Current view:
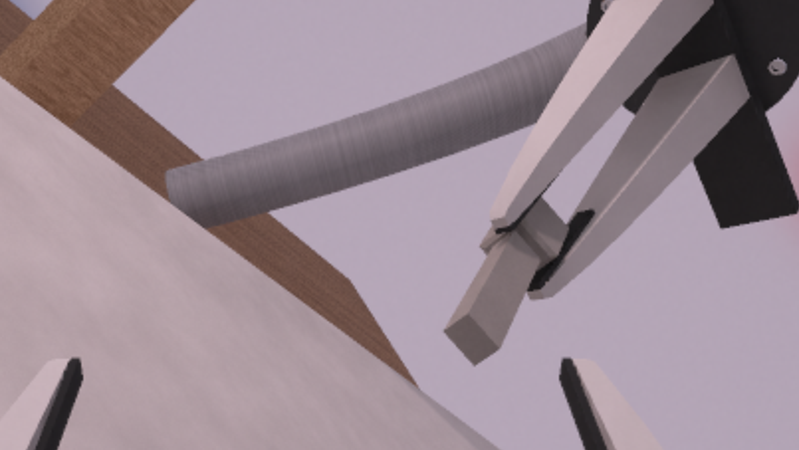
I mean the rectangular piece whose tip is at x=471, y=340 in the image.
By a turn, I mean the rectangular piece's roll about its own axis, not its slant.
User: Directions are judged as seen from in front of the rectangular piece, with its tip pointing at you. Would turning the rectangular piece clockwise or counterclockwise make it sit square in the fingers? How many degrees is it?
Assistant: clockwise, 17°
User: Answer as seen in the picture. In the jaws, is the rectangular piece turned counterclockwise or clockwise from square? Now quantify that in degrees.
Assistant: counterclockwise, 17°
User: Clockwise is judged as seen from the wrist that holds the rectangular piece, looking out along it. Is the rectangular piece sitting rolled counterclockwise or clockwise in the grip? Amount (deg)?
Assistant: clockwise, 17°
